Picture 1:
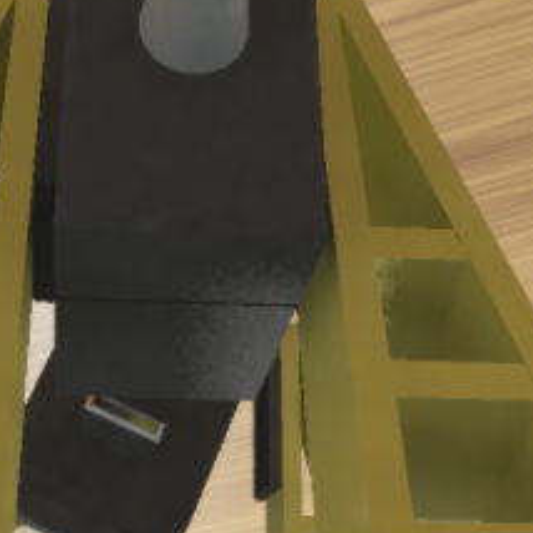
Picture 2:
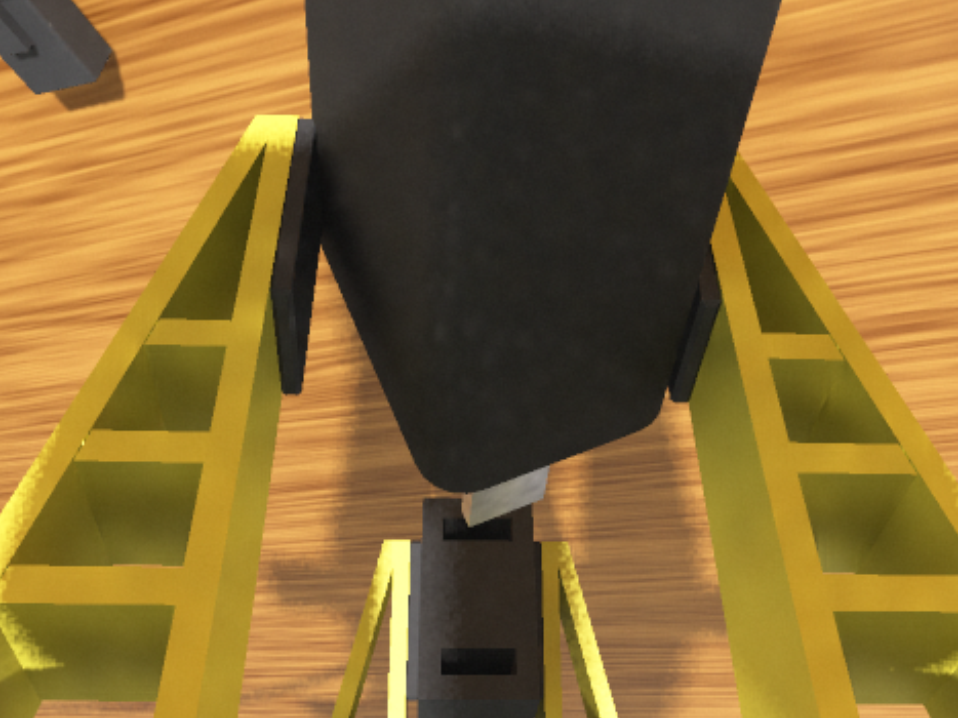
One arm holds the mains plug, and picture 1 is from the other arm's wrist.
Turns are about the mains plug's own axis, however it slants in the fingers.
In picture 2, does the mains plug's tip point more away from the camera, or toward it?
away
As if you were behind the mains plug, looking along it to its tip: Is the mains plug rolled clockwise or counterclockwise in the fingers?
counterclockwise
